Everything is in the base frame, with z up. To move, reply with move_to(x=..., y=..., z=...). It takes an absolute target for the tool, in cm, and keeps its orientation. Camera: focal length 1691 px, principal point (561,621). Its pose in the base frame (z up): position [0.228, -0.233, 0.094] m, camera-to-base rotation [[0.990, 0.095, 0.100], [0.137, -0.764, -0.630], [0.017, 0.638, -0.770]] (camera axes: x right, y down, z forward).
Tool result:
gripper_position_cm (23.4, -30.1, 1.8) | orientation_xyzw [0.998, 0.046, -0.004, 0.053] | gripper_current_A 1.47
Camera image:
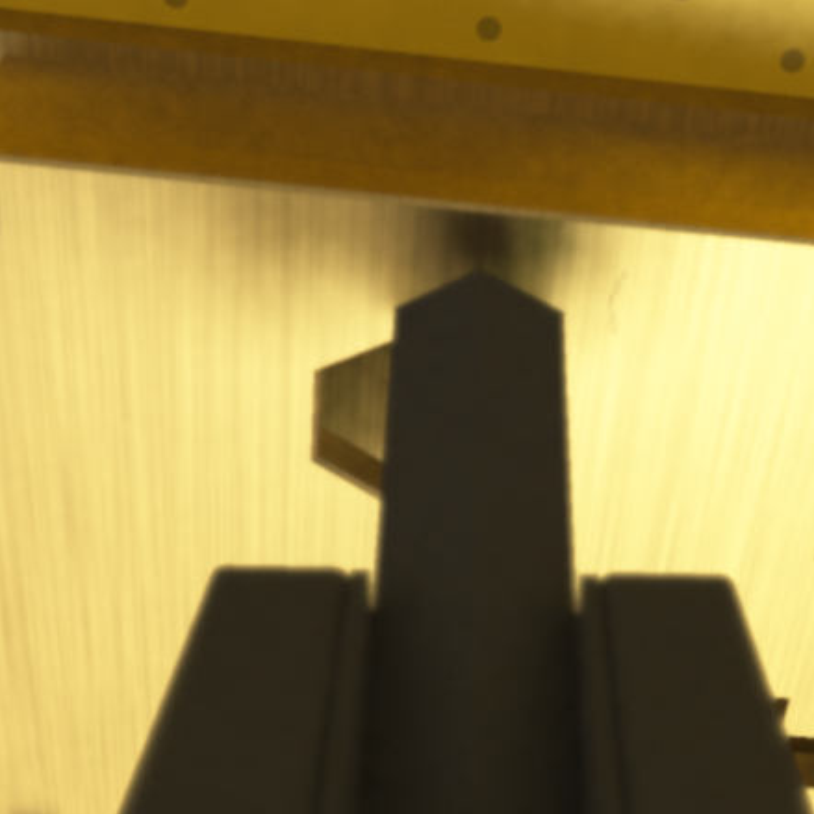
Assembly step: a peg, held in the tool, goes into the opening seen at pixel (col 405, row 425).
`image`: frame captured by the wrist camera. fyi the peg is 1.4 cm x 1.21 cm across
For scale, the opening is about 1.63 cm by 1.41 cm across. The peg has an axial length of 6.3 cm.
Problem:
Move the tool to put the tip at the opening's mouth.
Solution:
move_to(x=22.9, y=-31.3, z=1.1)
